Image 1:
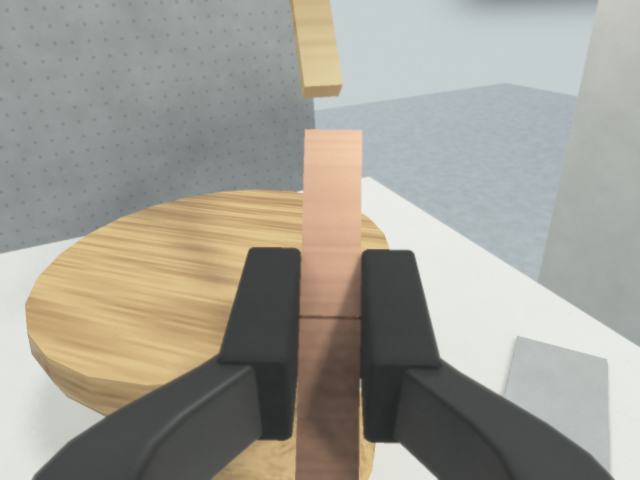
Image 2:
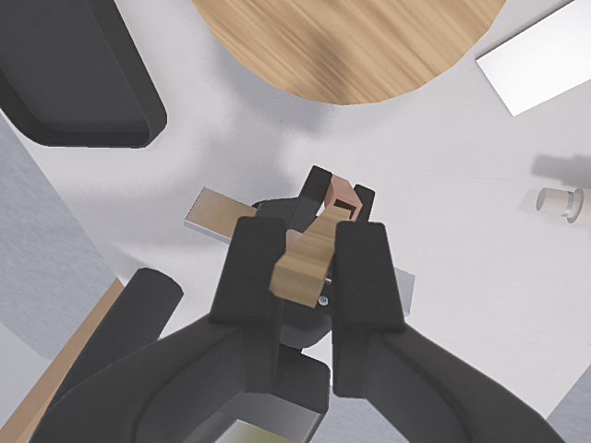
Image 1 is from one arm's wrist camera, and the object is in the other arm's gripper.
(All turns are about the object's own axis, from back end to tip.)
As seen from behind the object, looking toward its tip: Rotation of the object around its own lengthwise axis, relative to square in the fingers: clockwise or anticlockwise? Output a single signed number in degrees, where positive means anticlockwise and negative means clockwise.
-12

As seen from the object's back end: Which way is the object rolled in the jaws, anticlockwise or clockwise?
clockwise

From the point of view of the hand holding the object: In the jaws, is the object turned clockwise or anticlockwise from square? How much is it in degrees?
clockwise, 12°

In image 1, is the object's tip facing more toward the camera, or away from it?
toward
